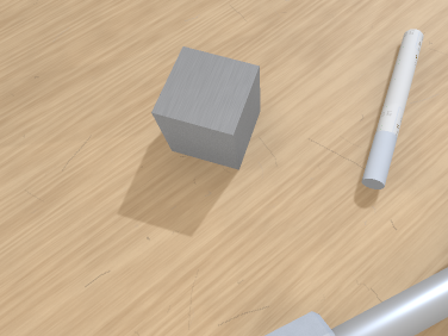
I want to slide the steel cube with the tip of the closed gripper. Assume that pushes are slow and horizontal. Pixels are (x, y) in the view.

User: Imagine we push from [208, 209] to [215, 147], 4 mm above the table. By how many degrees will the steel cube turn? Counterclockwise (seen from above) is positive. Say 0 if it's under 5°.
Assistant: 0

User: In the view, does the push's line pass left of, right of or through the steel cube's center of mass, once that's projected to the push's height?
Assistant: Through it

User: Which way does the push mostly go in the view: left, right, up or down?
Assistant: up
